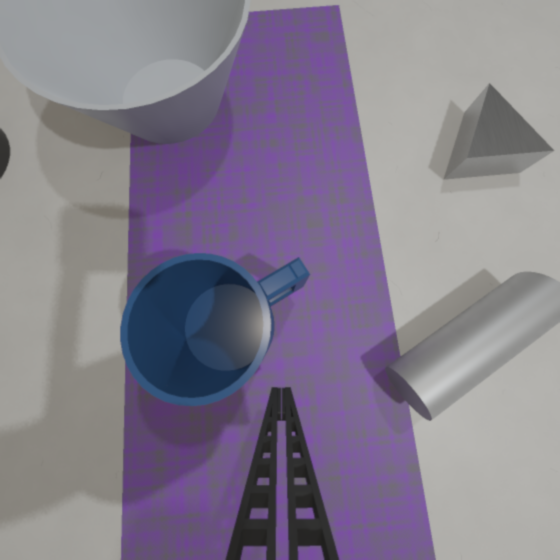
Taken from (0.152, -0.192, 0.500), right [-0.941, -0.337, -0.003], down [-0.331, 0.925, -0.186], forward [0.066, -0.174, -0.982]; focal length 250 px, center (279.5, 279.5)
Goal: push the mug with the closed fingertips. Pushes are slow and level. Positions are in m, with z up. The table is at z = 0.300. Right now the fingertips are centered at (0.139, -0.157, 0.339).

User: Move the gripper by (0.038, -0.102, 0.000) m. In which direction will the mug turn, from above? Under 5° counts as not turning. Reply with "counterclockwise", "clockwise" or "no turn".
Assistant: counterclockwise

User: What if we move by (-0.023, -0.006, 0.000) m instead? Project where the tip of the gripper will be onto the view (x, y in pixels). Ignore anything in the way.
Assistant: (319, 395)

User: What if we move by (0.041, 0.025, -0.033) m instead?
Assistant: (216, 393)

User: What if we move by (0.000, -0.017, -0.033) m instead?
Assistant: (288, 357)
